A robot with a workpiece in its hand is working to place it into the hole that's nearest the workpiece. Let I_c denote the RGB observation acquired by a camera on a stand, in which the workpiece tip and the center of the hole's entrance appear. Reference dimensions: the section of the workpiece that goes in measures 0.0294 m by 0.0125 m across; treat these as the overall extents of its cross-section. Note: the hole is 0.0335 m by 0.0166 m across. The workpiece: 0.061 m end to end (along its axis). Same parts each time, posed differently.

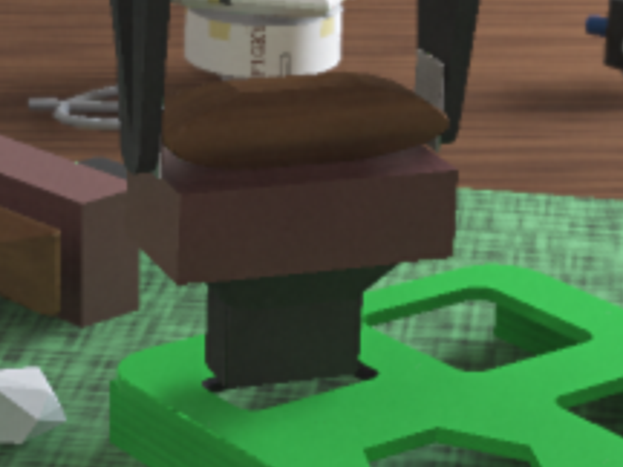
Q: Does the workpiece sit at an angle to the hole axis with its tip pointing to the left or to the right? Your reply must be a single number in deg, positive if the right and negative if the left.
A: 0

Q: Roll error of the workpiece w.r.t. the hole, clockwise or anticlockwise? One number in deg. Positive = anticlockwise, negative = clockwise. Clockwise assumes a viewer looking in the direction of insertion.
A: -16

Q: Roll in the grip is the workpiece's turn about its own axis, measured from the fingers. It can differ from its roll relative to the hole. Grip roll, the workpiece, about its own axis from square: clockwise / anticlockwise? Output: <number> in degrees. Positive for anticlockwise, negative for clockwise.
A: 0

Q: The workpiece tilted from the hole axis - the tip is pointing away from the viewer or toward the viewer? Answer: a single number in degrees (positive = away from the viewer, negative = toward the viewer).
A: -1

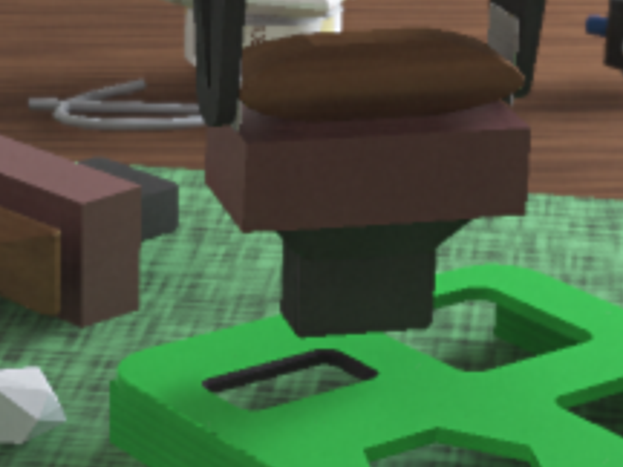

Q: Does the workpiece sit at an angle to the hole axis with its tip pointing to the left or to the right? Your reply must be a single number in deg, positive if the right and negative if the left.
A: 0

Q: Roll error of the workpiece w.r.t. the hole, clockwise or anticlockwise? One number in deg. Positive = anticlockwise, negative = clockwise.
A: -23

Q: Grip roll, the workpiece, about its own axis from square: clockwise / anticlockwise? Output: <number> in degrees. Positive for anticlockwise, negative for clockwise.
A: -7

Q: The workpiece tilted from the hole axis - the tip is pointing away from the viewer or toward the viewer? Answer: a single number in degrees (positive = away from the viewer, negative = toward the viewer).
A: 0

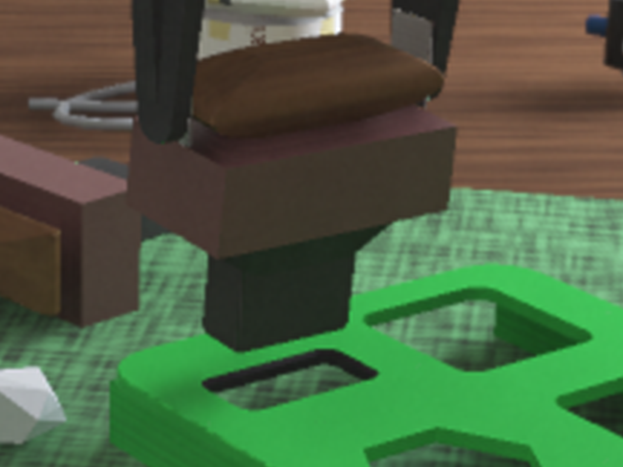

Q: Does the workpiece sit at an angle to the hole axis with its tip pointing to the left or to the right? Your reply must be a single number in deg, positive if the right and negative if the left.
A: -3

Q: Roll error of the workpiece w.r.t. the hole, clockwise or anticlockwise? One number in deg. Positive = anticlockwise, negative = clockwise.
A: 0

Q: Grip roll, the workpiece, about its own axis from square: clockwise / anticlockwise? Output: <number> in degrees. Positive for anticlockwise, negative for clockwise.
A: 1

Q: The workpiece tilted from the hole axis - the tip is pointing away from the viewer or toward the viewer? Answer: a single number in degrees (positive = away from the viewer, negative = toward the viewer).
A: 2

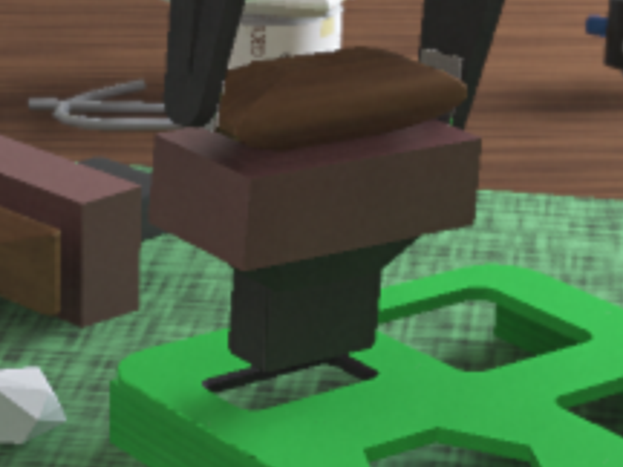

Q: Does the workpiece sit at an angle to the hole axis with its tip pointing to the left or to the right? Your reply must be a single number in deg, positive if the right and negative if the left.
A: -2

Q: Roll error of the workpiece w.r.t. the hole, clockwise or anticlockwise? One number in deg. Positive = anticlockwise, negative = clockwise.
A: 0

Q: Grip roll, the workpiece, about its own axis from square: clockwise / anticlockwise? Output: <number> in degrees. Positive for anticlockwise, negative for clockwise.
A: 0

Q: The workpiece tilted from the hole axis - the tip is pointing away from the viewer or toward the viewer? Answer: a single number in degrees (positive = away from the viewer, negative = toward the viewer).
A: -1

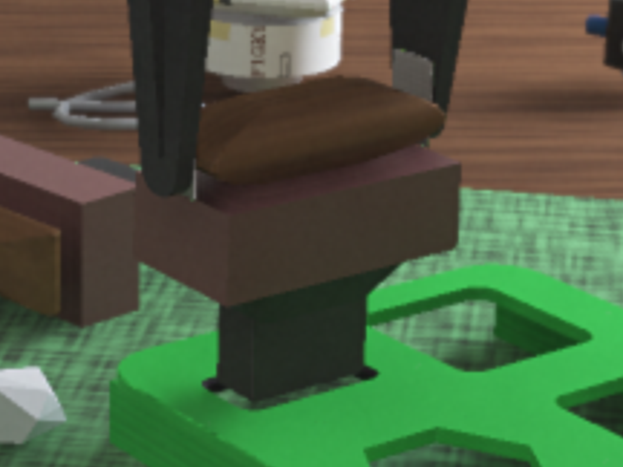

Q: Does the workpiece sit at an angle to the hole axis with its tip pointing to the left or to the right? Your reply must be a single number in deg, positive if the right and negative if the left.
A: 0

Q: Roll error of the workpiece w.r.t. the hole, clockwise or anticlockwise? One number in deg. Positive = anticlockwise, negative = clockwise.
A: 0

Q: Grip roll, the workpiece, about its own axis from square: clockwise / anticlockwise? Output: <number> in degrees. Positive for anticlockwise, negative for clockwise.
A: 0

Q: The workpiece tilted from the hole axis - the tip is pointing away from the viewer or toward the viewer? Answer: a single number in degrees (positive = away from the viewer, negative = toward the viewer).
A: 0

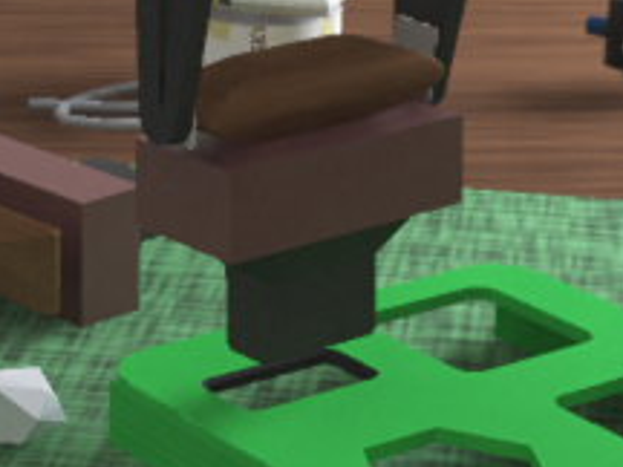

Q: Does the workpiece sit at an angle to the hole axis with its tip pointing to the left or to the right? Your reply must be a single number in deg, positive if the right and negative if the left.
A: 3

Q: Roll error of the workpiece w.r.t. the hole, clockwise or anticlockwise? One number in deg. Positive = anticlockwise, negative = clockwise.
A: 0

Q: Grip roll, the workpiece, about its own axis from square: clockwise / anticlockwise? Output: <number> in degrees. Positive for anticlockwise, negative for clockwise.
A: 0

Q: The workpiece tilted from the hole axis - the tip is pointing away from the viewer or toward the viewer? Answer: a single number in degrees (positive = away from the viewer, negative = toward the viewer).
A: -2
